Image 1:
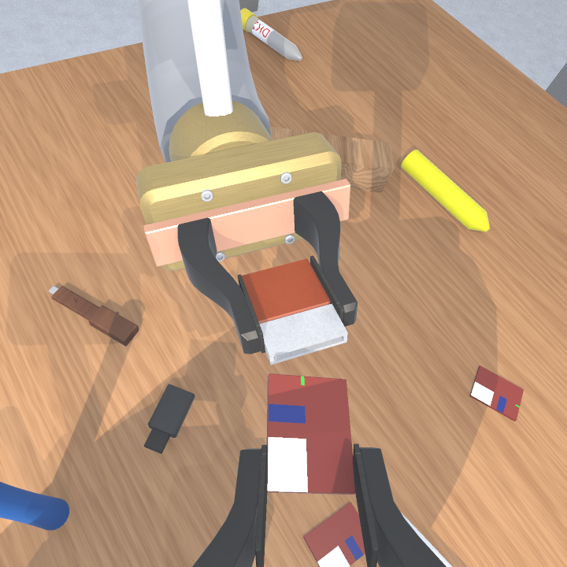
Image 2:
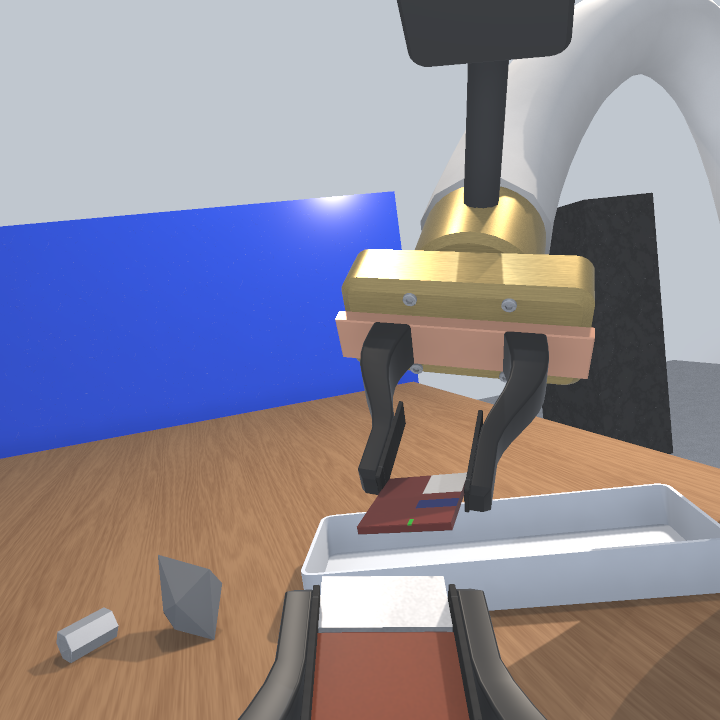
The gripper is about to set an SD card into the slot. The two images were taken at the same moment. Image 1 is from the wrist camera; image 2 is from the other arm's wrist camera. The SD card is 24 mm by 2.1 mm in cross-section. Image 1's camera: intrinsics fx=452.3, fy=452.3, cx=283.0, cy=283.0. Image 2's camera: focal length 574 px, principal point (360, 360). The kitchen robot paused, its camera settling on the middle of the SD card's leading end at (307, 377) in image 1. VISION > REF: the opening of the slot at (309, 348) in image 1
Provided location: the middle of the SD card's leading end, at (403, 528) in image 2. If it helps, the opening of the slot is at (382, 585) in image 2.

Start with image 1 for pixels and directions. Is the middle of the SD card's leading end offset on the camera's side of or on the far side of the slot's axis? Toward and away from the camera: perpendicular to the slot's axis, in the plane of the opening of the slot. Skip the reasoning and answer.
Camera's side
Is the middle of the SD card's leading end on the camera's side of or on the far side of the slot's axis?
Camera's side
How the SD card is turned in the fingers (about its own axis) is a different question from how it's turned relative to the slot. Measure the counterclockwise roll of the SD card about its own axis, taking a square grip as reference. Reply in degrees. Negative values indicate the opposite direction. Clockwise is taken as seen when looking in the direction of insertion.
-14
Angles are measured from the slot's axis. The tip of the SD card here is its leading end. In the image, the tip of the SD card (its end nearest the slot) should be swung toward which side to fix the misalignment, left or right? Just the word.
left
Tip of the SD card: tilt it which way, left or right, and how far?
20° to the left
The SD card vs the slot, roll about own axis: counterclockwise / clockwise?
Clockwise
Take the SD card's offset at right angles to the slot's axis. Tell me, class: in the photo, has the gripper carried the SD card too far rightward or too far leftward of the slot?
It has carried it too far leftward.
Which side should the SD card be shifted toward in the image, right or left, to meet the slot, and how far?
Right, 4.2 mm
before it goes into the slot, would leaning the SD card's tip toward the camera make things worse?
yes
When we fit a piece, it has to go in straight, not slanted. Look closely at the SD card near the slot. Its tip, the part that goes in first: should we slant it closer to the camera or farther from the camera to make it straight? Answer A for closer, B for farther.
B
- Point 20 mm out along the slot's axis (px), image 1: (332, 399)
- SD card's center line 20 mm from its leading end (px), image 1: (309, 445)
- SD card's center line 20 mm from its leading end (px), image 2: (420, 495)
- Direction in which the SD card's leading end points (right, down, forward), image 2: [-0.31, 0.19, -0.93]
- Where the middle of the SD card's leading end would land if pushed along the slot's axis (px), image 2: (407, 568)
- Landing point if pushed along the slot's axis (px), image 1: (293, 344)
